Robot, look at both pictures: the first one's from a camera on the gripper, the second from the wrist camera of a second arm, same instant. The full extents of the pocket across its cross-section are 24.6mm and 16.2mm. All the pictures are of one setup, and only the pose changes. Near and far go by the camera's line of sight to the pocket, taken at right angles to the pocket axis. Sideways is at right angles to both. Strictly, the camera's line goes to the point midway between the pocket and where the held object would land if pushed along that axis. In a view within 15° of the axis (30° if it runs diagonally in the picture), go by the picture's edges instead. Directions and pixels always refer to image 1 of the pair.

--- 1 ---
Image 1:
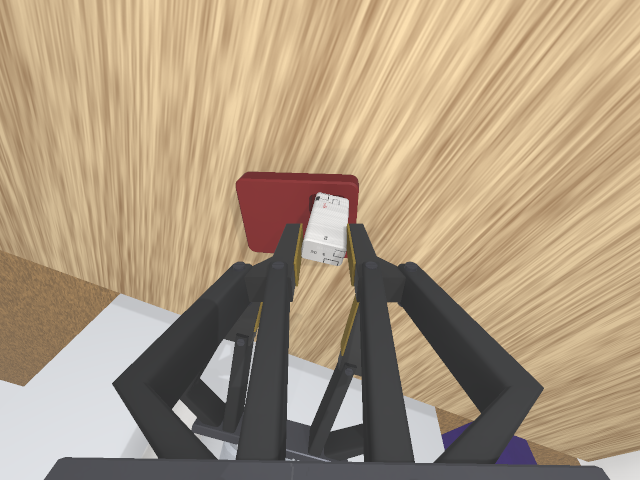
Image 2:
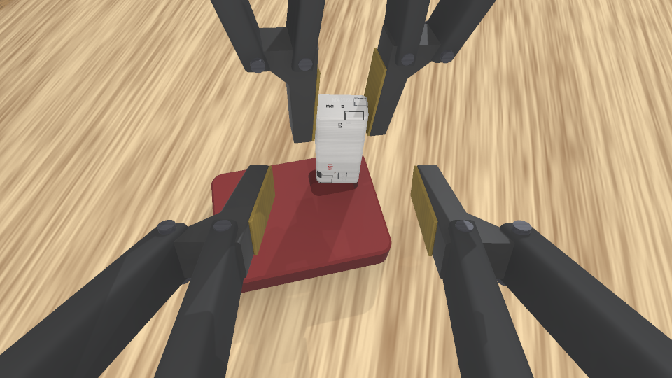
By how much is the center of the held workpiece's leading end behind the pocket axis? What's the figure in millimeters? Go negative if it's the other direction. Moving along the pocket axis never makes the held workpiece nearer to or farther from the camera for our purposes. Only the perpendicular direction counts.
-2.9
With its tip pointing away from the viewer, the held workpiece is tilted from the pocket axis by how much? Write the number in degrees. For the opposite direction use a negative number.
-1.8
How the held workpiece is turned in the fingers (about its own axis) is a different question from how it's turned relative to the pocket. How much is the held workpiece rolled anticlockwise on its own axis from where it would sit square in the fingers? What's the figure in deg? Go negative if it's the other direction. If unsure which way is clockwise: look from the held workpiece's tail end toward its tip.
-12.1
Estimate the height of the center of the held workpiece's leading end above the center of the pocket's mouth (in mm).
1.7 mm

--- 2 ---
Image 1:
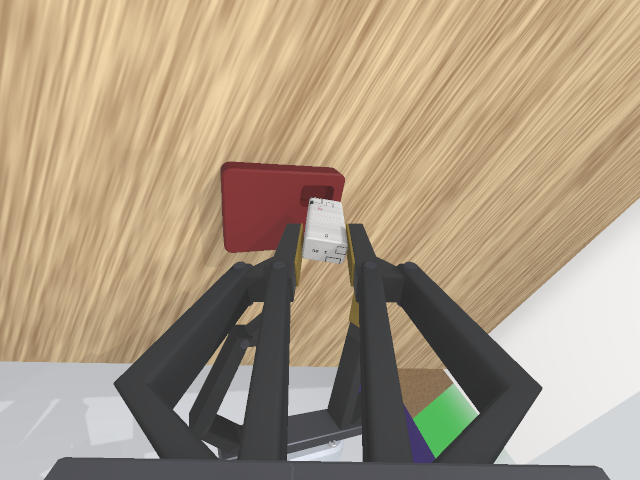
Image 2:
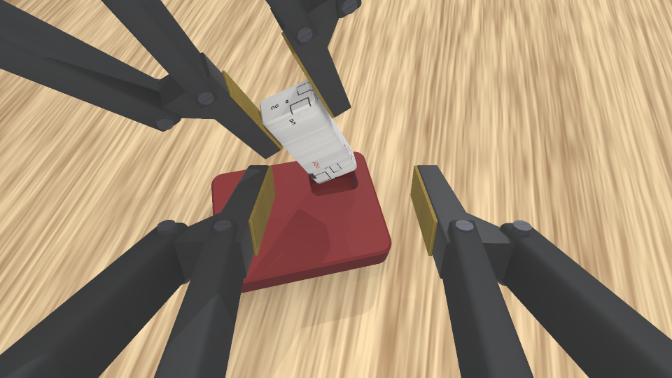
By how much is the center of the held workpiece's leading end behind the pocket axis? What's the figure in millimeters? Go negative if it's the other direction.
1.5
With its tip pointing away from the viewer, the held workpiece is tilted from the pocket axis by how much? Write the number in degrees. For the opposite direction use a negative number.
16.0
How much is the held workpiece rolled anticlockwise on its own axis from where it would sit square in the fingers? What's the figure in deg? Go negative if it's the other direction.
-10.5
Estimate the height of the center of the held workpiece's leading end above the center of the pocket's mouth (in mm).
14.6 mm
